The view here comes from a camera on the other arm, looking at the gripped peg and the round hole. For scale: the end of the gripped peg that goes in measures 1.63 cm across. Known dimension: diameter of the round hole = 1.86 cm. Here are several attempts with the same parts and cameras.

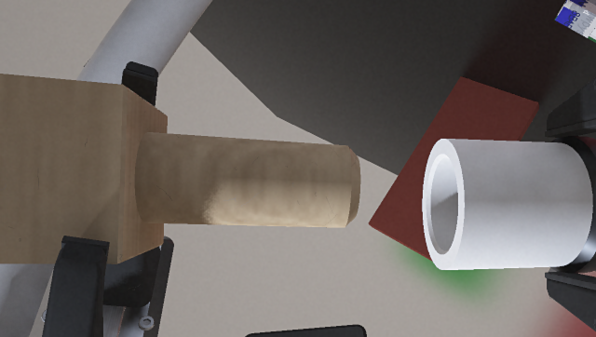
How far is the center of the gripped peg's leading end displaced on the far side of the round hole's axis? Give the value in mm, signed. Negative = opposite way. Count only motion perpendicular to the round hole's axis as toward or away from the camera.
3.6
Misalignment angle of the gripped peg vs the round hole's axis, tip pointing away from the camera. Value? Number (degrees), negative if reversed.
1
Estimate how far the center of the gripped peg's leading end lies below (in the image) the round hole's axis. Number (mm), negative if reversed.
-3.3
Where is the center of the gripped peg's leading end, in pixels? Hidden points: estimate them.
(355, 187)
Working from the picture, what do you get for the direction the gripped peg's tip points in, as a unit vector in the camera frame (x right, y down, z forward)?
[0.97, 0.04, 0.25]

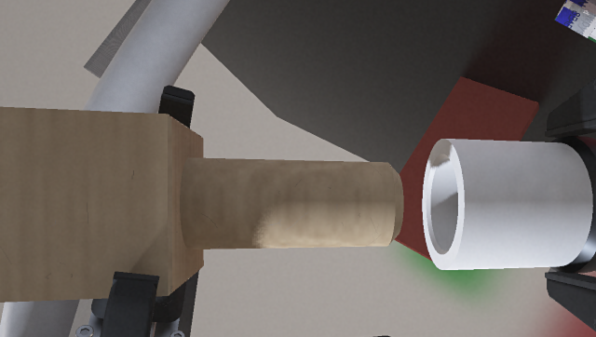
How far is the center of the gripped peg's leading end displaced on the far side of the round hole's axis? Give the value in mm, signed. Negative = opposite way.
0.0
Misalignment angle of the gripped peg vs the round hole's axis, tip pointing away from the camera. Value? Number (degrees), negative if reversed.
0
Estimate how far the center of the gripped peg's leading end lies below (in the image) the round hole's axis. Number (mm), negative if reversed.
0.0
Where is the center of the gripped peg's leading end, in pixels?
(396, 204)
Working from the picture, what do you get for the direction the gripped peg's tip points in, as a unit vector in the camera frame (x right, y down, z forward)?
[0.97, 0.00, 0.23]

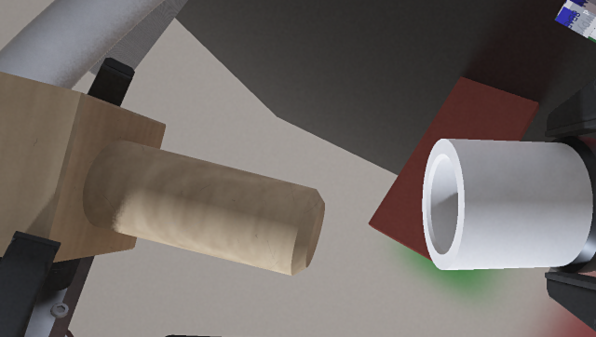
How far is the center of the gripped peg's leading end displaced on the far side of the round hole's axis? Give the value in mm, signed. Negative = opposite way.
-2.3
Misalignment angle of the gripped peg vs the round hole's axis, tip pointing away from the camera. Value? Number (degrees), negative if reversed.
-11
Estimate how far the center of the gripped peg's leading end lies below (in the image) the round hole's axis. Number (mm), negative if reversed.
5.7
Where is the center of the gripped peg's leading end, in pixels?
(315, 234)
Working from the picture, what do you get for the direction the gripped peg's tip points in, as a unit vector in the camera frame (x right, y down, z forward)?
[0.97, 0.25, 0.03]

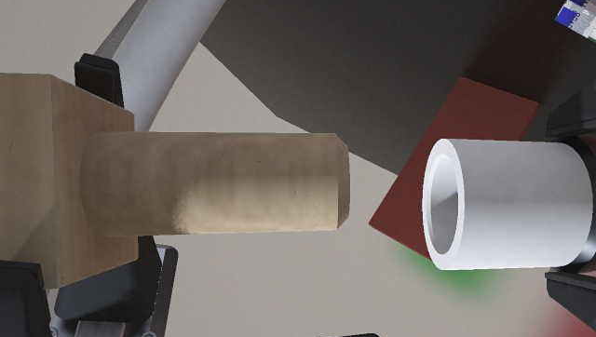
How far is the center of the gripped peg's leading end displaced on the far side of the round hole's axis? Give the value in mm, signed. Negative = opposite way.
-9.6
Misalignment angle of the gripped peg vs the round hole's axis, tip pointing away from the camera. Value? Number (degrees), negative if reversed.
-3
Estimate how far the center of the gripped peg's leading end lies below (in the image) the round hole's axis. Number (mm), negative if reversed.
-4.0
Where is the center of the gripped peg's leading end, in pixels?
(347, 181)
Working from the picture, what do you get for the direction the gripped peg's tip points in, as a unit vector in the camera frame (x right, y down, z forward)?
[0.98, -0.02, 0.18]

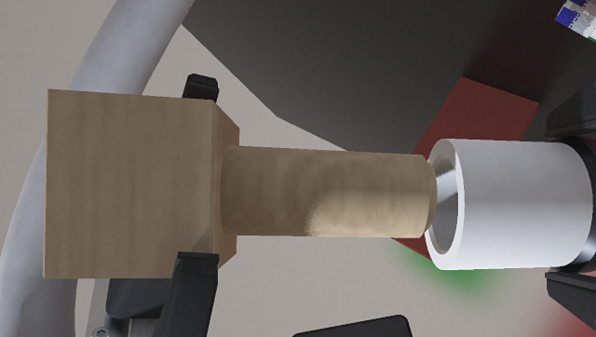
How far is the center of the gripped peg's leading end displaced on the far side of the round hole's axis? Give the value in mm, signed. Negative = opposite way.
-0.9
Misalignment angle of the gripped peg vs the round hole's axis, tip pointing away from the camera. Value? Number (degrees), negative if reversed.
-2
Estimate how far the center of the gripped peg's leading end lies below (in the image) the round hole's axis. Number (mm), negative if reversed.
-1.5
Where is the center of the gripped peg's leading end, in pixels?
(428, 196)
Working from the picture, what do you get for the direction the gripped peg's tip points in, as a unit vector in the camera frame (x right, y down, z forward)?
[0.98, 0.03, 0.20]

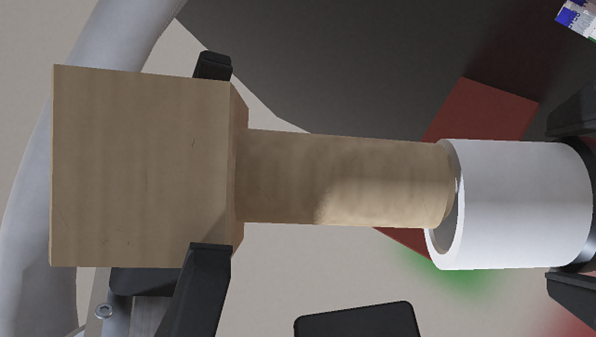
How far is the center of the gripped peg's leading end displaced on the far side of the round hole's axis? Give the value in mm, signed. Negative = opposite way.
-3.5
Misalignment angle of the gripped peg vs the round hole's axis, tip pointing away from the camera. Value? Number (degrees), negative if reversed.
0
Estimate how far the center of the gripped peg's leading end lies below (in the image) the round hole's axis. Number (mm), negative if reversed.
-3.5
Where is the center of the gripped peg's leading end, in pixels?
(444, 186)
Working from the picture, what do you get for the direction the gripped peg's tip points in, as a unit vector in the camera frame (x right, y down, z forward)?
[0.97, 0.04, 0.23]
